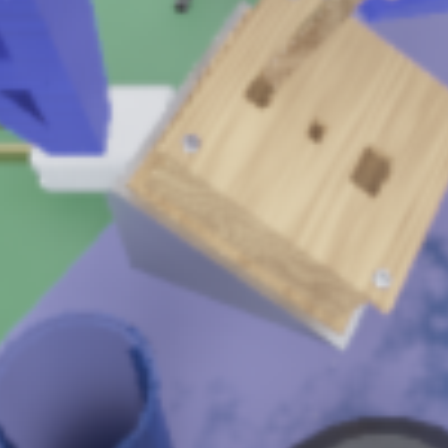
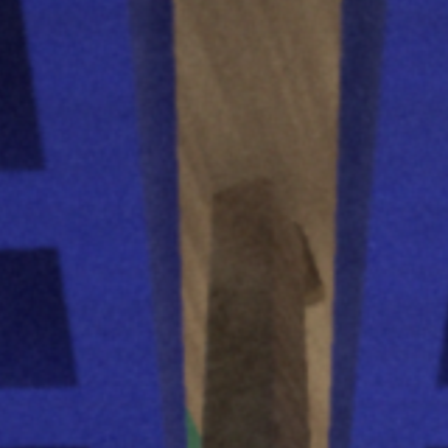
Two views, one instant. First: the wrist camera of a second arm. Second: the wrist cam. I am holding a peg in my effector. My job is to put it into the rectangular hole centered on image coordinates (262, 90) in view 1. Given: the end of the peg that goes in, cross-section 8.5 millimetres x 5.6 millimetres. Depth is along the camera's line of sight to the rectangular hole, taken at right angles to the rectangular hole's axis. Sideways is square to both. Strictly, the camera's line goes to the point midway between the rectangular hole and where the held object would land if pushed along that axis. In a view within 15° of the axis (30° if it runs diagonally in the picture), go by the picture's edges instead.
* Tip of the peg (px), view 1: (276, 69)
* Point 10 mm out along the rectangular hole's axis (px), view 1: (278, 74)
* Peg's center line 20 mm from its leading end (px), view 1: (309, 35)
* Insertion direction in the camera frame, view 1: [-0.45, 0.42, 0.79]
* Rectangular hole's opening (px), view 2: (278, 270)
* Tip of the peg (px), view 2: (257, 223)
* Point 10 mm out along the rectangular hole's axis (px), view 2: (279, 337)
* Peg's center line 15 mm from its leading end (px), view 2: (257, 328)
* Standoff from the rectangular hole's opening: 1.7 mm
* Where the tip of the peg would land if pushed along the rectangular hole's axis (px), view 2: (257, 212)
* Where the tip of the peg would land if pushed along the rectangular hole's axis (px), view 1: (273, 72)
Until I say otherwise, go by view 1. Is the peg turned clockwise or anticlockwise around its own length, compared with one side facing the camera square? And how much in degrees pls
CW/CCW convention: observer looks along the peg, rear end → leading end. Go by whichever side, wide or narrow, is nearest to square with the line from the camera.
Can't tell exactly from this view: probably between 14 degrees clockwise and 23 degrees anticlockwise. A closer look or another angle would help.
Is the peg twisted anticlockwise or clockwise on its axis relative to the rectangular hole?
Anticlockwise
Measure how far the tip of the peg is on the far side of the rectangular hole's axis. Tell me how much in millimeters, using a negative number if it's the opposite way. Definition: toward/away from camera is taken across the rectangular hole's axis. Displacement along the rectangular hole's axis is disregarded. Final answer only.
6.4
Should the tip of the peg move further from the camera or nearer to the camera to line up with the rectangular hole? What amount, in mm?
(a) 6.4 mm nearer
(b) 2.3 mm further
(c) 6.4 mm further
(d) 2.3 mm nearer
a
